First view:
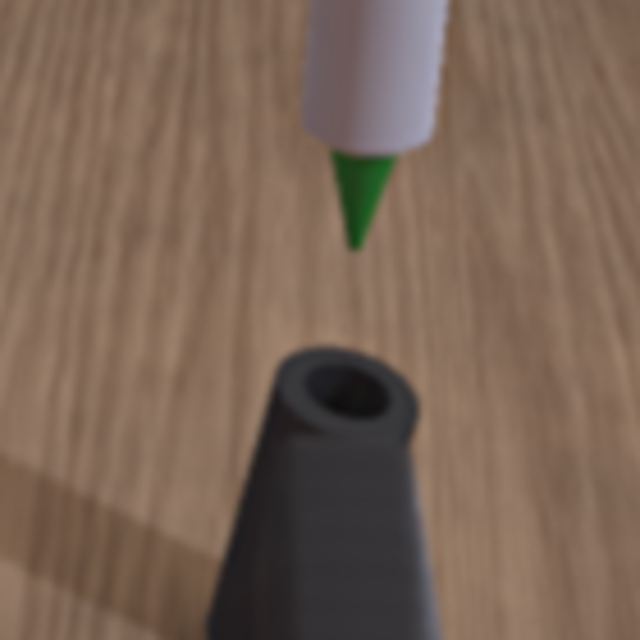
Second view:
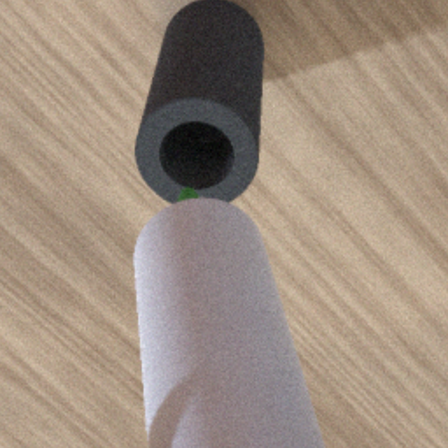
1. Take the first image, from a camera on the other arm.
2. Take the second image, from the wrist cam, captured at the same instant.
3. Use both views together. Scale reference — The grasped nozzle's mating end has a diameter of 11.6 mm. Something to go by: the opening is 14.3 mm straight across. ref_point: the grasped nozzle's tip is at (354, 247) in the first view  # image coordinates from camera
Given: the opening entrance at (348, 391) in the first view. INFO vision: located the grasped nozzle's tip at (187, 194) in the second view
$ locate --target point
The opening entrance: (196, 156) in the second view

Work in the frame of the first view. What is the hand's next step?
Swing the grasped nozzle's back end 10° to the right and 2° toward the viewer, pivoting on its tip. Move the grasped nozzle 5.3 mm to the right and 7.0 mm away from the viewer. Then push it straight in.
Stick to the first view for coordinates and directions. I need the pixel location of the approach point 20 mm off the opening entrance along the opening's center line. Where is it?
(379, 289)
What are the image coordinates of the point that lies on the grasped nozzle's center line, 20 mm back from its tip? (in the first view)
(366, 126)
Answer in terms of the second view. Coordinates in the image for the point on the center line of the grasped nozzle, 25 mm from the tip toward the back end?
(202, 273)
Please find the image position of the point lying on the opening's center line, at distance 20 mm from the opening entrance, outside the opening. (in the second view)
(188, 209)
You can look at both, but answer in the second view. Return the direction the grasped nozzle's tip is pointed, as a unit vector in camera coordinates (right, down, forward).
[-0.12, -0.54, 0.84]
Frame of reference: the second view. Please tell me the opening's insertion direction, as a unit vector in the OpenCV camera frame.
[0.04, -0.58, 0.81]
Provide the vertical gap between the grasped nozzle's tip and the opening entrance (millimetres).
30.3
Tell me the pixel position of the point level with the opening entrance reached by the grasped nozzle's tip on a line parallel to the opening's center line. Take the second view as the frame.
(200, 113)
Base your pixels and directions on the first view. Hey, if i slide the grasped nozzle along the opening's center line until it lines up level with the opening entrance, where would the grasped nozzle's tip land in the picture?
(307, 406)
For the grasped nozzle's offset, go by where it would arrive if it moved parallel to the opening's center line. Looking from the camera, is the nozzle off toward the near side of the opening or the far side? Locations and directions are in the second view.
Near side
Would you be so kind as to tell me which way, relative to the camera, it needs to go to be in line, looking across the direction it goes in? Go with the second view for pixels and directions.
Away from the camera
